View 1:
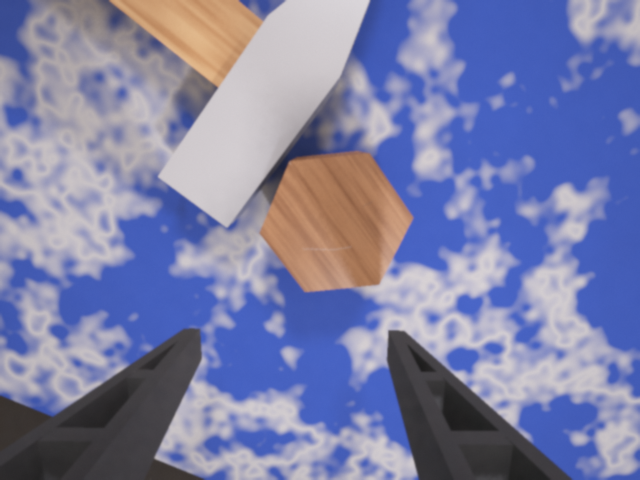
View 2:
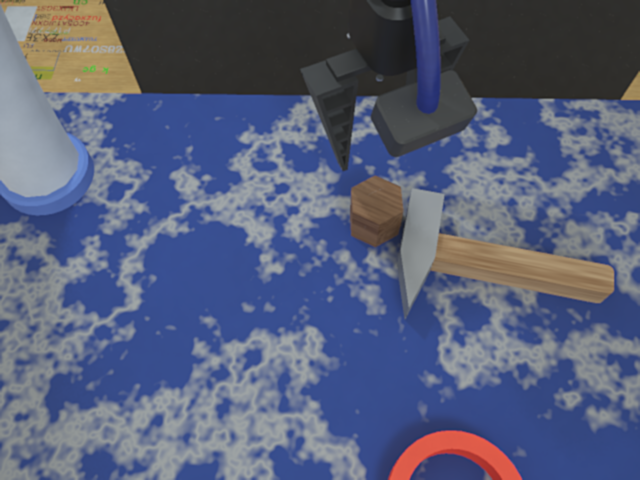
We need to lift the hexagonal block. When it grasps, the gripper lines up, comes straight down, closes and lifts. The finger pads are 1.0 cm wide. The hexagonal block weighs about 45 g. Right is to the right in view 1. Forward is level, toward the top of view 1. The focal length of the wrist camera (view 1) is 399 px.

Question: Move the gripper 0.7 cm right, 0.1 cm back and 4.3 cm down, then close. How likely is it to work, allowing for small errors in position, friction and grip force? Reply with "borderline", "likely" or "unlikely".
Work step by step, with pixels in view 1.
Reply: Open fingertips: [248, 295] and [386, 296]
Their height above the table: 1.8 cm
Way in: clear.
Between the pads: nothing. They close 0.6 cm to the side of it.
Answer: unlikely
